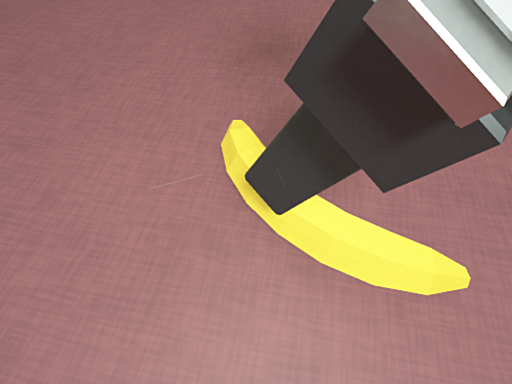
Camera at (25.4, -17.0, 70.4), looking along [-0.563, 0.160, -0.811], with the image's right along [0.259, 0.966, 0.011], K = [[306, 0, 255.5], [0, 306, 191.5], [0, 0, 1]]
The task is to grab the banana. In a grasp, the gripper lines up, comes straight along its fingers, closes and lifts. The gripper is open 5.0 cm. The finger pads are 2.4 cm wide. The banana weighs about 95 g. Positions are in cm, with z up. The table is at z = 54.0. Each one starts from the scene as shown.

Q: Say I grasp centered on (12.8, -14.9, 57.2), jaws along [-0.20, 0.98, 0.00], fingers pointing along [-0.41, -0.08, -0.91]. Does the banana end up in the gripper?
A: No

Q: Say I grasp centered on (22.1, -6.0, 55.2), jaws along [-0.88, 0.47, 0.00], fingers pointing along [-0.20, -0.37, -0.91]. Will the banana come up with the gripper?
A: No

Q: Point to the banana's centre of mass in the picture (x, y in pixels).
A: (306, 206)

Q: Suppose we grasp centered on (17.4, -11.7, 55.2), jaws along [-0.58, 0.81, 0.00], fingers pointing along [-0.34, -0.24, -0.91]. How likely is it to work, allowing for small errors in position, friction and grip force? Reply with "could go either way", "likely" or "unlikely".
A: likely

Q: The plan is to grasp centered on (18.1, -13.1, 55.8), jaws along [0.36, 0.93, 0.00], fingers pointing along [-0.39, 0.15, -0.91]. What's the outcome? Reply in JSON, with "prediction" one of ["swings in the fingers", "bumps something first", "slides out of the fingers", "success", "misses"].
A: {"prediction": "bumps something first"}

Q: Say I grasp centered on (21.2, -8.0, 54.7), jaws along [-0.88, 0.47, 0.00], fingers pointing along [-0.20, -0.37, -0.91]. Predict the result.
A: It's held firmly, and lifts cleanly.
